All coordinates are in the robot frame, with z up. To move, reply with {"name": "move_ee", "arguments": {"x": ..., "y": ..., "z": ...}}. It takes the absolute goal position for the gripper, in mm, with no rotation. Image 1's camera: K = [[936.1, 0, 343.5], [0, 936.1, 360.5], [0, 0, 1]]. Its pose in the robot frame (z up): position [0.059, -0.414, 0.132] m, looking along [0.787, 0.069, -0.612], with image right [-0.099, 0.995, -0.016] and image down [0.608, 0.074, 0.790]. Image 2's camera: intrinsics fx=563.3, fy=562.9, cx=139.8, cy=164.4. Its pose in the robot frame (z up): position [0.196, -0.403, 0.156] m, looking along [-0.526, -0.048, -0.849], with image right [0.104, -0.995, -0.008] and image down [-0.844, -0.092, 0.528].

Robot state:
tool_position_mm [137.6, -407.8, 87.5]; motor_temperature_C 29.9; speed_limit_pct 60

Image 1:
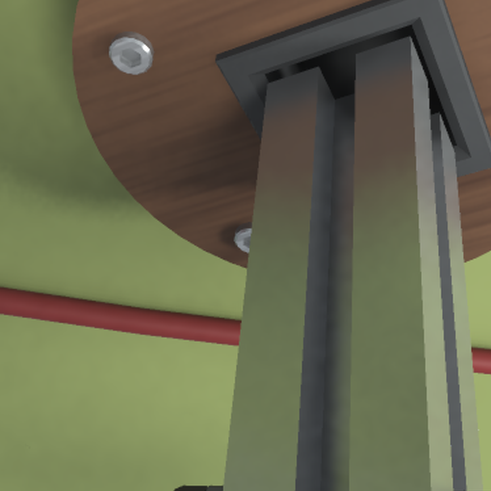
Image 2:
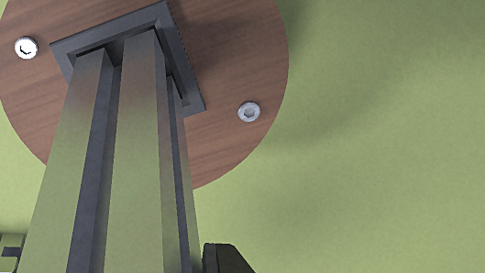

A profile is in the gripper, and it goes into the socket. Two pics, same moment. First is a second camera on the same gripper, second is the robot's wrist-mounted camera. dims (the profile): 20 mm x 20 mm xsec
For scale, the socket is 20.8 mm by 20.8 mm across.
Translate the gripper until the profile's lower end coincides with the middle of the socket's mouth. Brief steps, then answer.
Now at [137.6, -407.8, 87.5]
Move by [0.0, 0.0, -0.2]
x: 137.6 + 0.0 = 137.6
y: -407.8 + 0.0 = -407.8
z: 87.5 - 0.2 = 87.3
Final answer: {"name": "move_ee", "arguments": {"x": 137.6, "y": -407.8, "z": 87.3}}

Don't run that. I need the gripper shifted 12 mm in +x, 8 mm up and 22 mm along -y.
{"name": "move_ee", "arguments": {"x": 149.6, "y": -429.8, "z": 95.5}}
